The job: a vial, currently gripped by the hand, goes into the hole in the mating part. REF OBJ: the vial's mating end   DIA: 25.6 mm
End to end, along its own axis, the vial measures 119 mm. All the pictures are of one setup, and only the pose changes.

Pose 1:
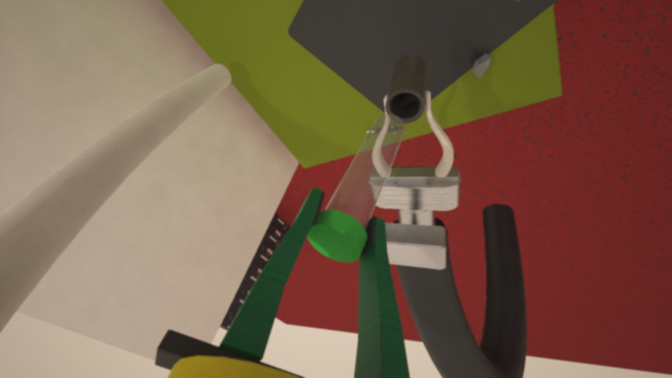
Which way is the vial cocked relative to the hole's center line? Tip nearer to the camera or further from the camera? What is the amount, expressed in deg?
Further, 5 degrees
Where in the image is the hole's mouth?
(404, 107)

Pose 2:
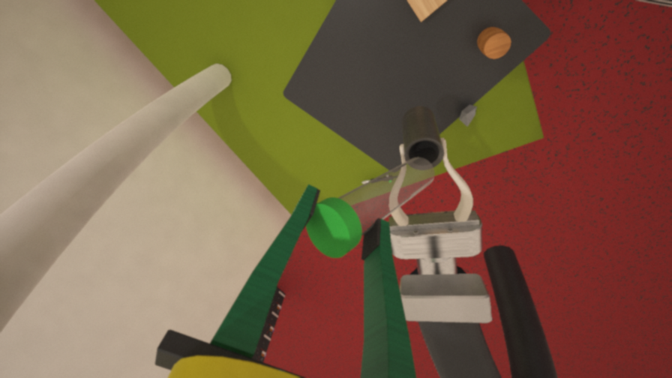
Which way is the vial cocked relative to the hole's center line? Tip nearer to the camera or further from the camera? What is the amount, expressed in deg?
Further, 24 degrees
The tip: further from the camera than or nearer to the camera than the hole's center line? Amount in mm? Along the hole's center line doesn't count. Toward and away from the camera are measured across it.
Further, 1.3 mm
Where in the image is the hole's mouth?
(423, 154)

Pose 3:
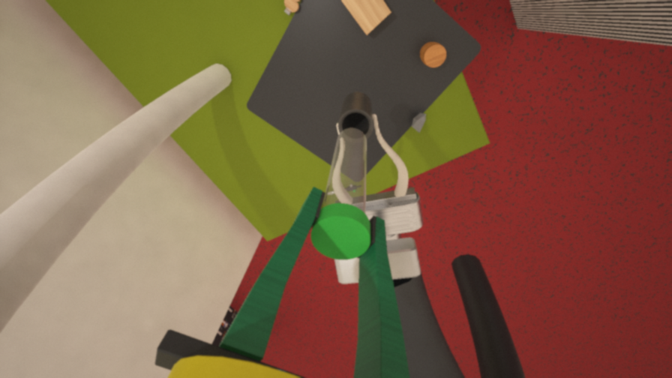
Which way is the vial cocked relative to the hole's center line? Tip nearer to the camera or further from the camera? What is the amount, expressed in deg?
Nearer, 2 degrees
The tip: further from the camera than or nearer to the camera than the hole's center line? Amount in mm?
Further, 2.9 mm
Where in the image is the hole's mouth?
(355, 126)

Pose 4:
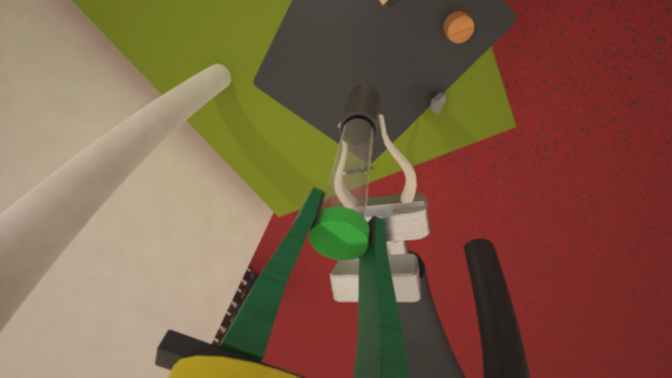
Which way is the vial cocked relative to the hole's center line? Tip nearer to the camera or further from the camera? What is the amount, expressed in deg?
0 degrees
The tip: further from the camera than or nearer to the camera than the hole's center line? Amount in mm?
0.0 mm
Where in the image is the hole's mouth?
(358, 130)

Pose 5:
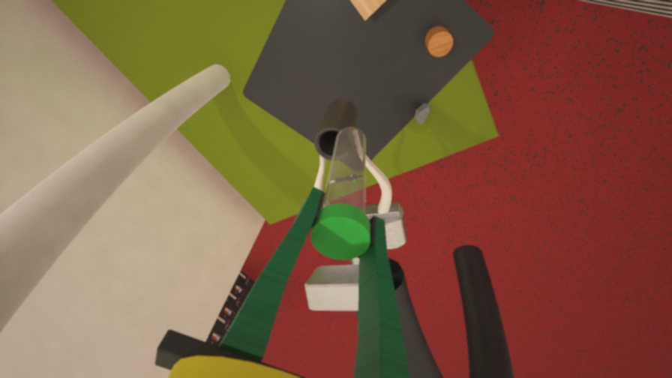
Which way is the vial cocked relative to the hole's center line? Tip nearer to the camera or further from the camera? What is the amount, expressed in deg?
Further, 4 degrees
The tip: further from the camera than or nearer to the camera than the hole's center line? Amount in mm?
Nearer, 9.9 mm
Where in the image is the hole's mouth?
(332, 145)

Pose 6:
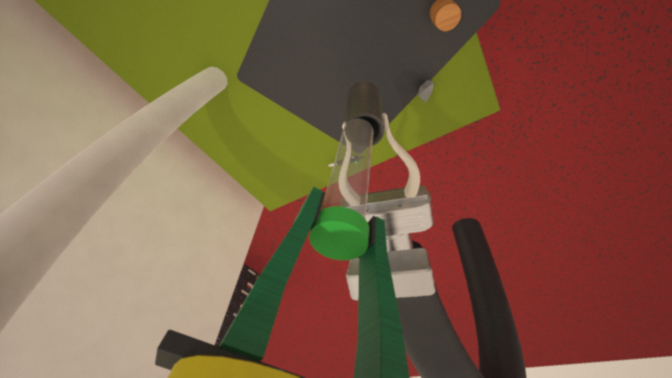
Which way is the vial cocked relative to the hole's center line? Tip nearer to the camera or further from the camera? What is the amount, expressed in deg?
Further, 4 degrees
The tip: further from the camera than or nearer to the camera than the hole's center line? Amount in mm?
Nearer, 1.4 mm
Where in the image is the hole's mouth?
(364, 131)

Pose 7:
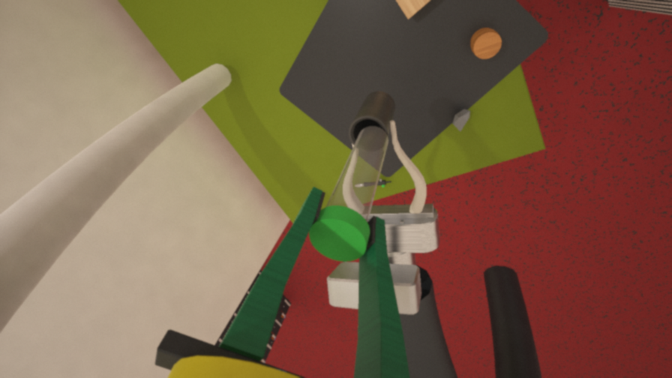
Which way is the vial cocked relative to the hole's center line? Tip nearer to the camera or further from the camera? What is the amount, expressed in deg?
0 degrees
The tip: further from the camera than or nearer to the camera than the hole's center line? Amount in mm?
Further, 2.4 mm
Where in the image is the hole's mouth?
(367, 134)

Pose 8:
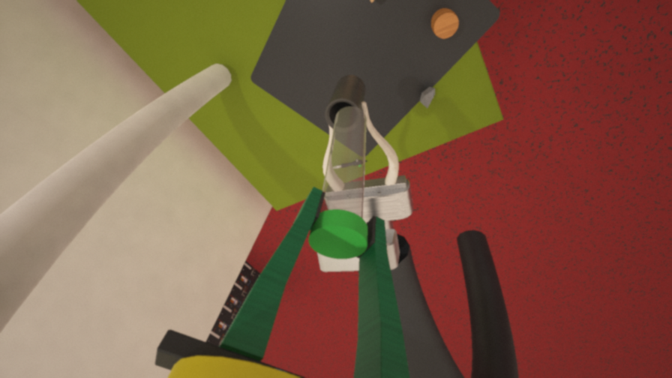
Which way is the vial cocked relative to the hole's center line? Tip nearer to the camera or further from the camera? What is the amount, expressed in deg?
Nearer, 5 degrees
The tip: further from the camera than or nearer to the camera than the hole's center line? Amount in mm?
Nearer, 13.0 mm
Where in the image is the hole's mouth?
(342, 116)
